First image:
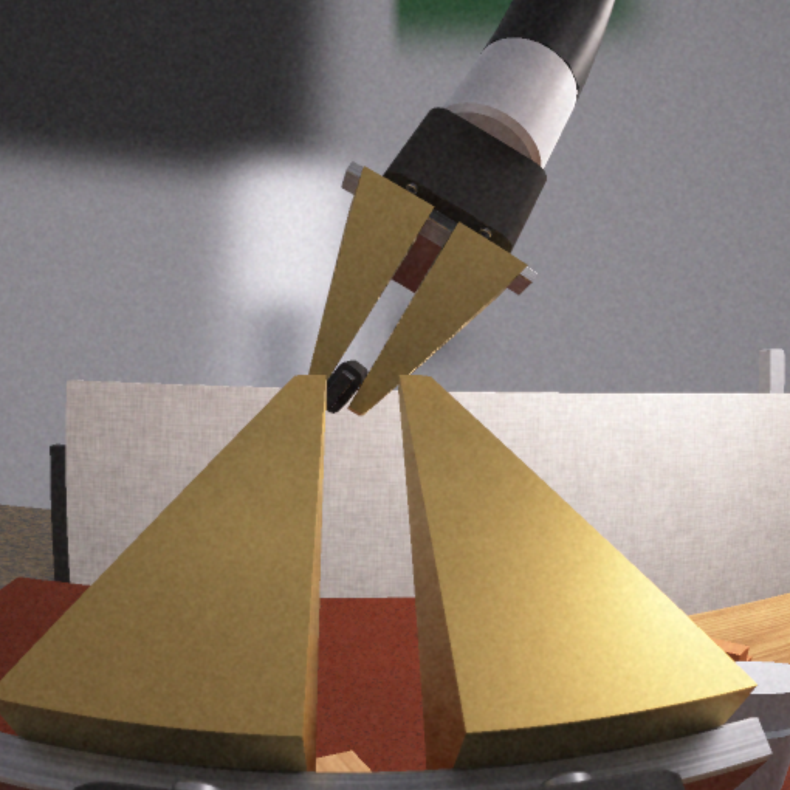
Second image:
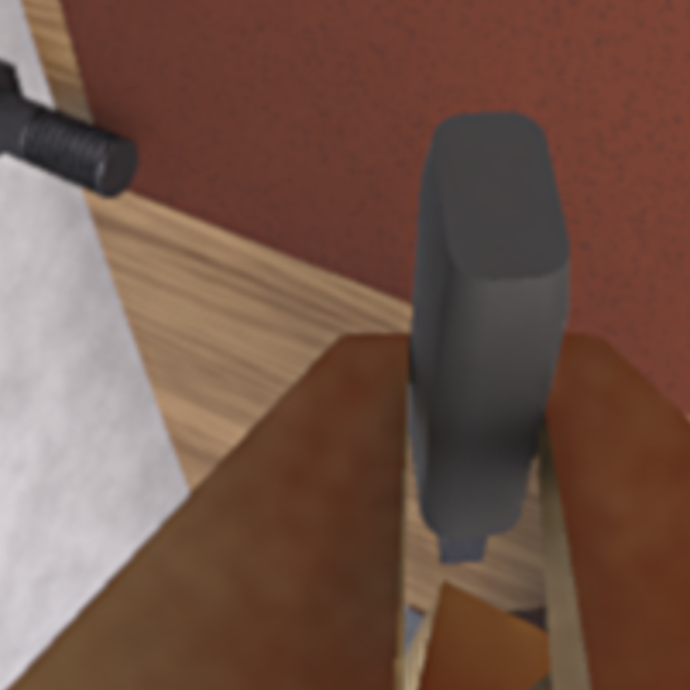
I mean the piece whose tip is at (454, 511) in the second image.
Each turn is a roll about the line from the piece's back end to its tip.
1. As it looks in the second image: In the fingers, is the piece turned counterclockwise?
yes

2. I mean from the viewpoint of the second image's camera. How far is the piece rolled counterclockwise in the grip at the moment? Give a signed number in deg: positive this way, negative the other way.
+7
